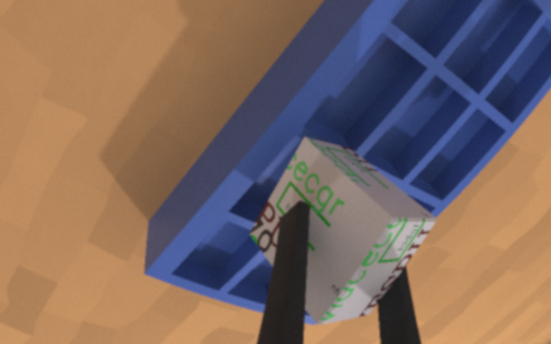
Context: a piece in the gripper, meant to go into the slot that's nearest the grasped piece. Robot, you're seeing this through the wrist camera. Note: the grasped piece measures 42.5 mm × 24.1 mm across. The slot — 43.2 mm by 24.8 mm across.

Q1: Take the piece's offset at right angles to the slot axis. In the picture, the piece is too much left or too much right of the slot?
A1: Too much right
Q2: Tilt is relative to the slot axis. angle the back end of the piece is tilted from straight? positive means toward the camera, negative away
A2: -6°
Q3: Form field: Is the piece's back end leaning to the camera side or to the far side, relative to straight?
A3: The back end leans 6° to the far side.
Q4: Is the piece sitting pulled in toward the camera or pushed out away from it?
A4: Pulled in toward the camera, 5.0 mm.
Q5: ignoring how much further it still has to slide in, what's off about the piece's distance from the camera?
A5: it's too close
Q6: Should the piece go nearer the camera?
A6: No
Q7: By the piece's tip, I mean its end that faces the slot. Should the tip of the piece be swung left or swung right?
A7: It should be swung right.
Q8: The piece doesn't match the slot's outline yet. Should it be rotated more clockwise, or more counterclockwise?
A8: It should be rotated more clockwise.
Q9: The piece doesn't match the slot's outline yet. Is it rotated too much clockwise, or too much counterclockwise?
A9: It's rotated too much counterclockwise.
